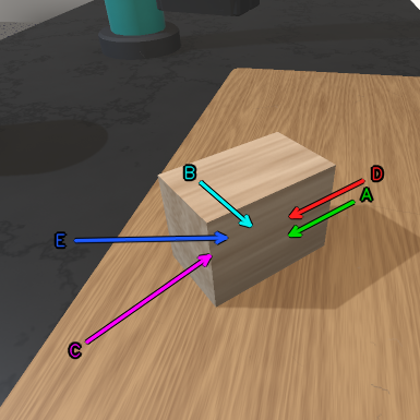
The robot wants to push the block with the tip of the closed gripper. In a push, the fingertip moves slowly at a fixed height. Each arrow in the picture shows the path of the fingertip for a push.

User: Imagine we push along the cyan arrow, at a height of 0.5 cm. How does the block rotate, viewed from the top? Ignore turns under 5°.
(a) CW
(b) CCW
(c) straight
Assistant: a
